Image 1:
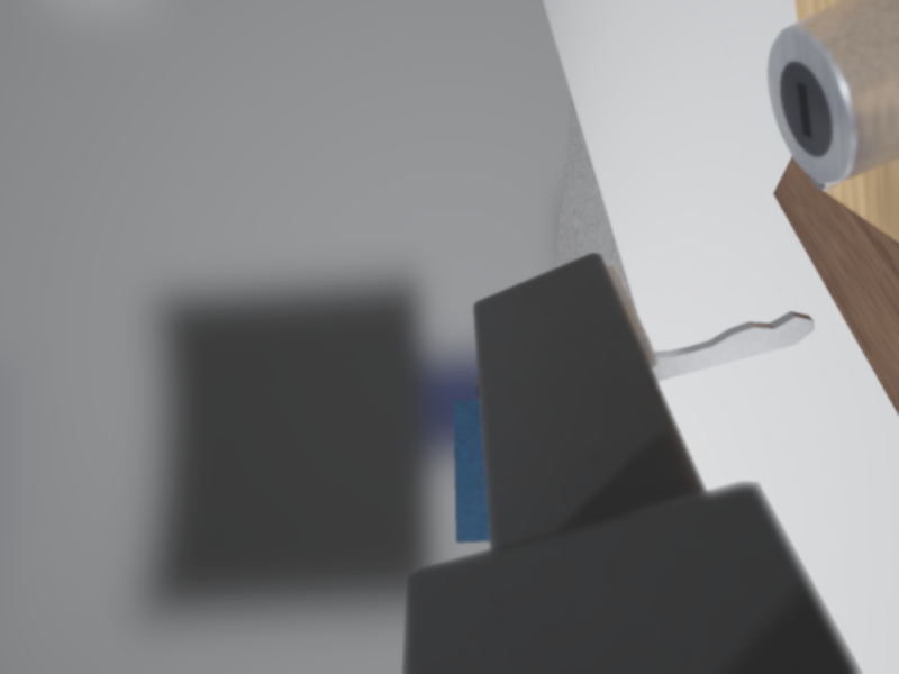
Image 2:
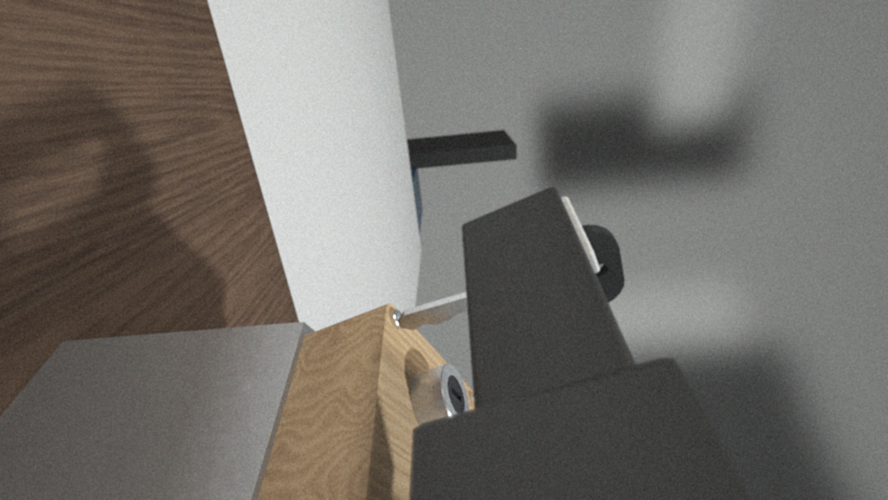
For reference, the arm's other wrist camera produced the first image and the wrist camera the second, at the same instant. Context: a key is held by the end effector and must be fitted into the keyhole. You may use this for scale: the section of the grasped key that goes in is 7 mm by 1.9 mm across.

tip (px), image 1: [811, 322]
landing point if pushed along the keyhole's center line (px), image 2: [394, 325]
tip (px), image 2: [399, 323]
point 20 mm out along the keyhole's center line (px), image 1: [653, 178]
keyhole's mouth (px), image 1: [804, 110]
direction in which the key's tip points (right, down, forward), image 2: [-0.93, 0.30, 0.22]
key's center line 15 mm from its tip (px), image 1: [721, 347]

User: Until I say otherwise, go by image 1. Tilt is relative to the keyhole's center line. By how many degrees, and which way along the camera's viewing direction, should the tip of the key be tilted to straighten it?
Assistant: 3° toward the camera

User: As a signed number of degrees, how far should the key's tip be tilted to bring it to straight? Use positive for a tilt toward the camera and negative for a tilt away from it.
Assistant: +3°
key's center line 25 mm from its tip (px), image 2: [485, 299]
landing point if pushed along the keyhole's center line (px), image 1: [822, 318]

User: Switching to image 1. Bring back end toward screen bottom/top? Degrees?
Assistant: Toward screen bottom, 4°

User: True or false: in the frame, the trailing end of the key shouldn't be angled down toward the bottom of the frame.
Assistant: False
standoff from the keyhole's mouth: 0.002 m
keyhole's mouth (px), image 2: [456, 394]

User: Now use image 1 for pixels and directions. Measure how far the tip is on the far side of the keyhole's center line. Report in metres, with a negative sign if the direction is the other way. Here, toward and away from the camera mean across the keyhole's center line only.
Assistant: 0.025

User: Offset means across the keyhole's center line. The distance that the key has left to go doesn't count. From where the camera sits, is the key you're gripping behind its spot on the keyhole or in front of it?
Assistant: Behind
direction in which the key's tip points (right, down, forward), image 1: [0.93, -0.29, -0.23]
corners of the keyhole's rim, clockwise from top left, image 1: [796, 80], [806, 84], [812, 139], [803, 133]

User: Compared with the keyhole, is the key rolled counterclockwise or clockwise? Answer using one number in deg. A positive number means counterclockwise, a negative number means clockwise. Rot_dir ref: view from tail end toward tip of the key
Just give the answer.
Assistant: -2

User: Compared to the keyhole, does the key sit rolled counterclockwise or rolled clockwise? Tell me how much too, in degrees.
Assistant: 2° clockwise

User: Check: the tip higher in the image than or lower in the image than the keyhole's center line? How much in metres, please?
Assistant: 0.030 m lower

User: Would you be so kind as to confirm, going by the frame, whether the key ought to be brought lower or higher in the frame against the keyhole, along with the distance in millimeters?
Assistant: Higher, 30 mm
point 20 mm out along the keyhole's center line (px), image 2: [512, 378]

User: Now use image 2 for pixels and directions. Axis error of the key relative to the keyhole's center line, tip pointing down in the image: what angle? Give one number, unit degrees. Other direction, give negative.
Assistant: -3

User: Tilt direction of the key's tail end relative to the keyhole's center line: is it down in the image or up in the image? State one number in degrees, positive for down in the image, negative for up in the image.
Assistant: 3
